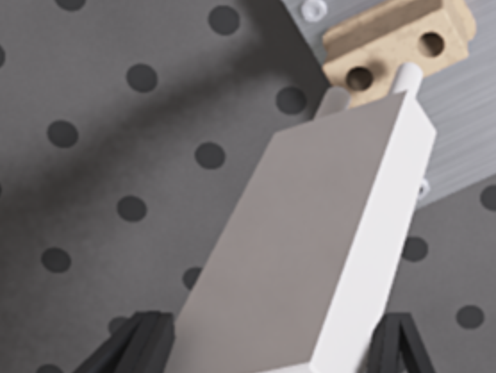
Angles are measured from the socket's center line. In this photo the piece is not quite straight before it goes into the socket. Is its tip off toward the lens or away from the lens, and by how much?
Toward the lens, 16°
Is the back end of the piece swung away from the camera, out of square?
Yes
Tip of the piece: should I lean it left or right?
Left.
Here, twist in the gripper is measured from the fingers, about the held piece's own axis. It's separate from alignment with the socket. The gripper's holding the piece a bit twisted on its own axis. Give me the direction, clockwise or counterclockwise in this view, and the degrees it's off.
Counterclockwise, 29°
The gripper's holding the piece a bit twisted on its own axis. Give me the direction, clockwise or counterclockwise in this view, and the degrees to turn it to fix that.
Clockwise, 29°
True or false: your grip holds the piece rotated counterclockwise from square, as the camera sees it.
True
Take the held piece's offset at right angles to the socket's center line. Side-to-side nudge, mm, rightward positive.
3.4 mm
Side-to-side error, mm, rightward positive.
-3.4 mm
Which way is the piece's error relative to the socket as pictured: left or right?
Left
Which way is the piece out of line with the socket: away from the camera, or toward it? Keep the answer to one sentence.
It is out of line away from the camera.
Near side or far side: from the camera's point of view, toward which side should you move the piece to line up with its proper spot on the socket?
Near side
